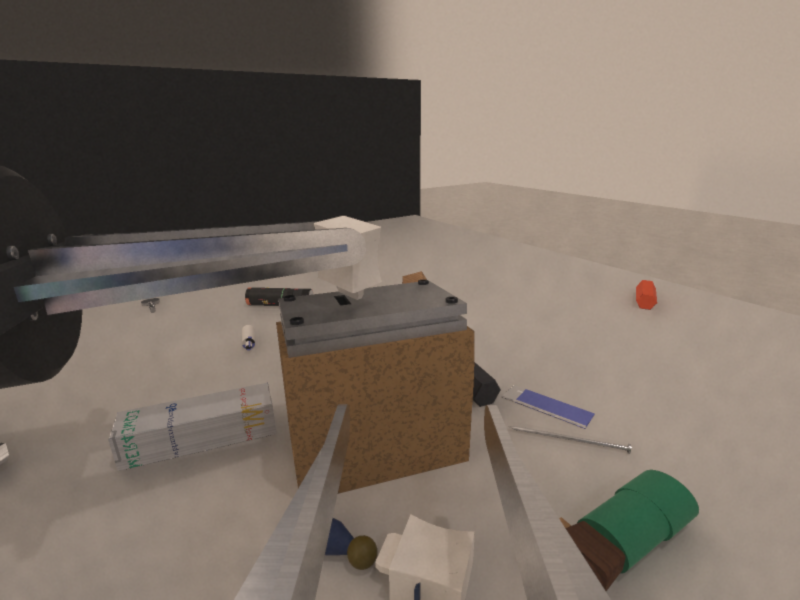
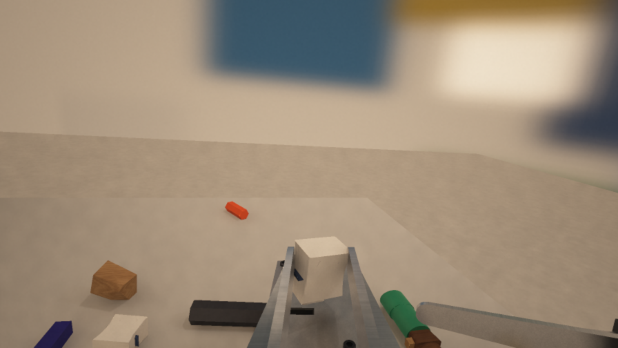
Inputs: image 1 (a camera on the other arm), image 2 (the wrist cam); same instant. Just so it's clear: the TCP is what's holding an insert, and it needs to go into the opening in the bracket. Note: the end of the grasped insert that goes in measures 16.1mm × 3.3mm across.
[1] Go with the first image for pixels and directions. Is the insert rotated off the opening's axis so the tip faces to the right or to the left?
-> Left
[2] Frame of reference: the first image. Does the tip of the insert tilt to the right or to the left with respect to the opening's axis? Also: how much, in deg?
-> Left, 2°
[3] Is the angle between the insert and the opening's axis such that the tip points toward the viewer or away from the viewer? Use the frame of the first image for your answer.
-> Away
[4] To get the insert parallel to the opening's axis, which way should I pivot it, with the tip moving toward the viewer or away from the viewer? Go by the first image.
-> Toward
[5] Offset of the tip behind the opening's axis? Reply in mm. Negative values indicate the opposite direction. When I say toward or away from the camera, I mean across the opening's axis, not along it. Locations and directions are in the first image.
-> -7.6
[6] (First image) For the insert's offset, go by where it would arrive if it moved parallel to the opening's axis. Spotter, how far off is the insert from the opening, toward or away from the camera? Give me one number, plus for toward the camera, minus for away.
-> +7.6 mm
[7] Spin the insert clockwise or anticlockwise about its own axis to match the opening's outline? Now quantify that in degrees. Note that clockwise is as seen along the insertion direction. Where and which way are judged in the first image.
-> Clockwise, 29°
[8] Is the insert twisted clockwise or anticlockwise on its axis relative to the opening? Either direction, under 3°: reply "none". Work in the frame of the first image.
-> Anticlockwise
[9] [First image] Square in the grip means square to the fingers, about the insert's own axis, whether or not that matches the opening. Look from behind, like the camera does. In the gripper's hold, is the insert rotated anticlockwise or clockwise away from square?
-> It's rotated anticlockwise by 29 degrees.
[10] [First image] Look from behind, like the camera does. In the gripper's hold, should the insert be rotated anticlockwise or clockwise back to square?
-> It should be rotated clockwise by 29 degrees.
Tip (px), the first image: (349, 294)
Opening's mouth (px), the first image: (342, 300)
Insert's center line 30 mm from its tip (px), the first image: (347, 236)
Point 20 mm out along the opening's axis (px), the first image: (339, 261)
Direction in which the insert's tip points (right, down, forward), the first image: [-0.01, 0.90, 0.44]
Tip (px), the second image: (312, 301)
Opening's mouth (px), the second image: (297, 311)
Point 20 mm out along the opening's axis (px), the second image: (297, 280)
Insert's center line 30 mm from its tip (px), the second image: (321, 254)
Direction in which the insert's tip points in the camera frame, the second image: [-0.17, 0.95, 0.26]
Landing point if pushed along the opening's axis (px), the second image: (312, 308)
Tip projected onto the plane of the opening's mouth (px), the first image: (350, 303)
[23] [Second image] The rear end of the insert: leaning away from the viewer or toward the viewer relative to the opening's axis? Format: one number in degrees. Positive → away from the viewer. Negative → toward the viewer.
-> 0
